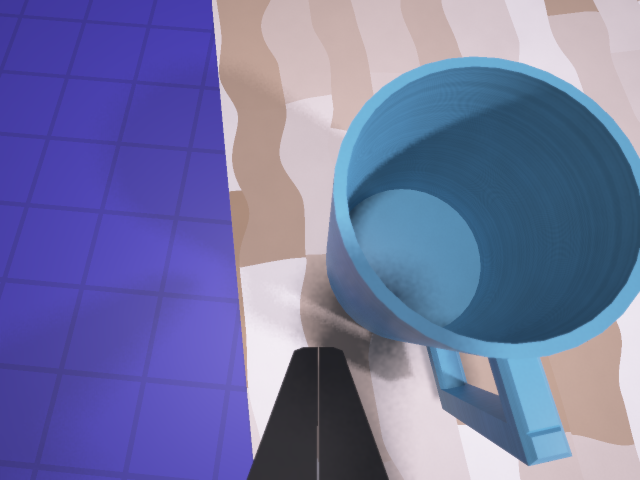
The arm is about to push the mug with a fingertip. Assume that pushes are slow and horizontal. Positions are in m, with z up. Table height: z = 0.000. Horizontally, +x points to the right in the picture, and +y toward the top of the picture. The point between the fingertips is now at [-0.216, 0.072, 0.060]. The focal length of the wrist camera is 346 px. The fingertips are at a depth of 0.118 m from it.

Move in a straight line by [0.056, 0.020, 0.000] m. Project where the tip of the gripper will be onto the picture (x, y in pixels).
[475, 290]

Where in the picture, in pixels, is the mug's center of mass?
[431, 254]

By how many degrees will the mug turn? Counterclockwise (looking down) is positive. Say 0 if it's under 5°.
32

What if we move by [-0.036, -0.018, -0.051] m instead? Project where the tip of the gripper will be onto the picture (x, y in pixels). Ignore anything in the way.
[241, 382]

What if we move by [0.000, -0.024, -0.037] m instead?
[318, 403]

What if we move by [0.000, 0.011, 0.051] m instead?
[318, 311]

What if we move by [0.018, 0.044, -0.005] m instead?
[365, 229]

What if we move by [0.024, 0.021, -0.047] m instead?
[366, 298]

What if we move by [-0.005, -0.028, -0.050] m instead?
[308, 405]

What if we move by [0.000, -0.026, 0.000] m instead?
[318, 433]

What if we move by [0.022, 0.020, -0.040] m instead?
[364, 298]
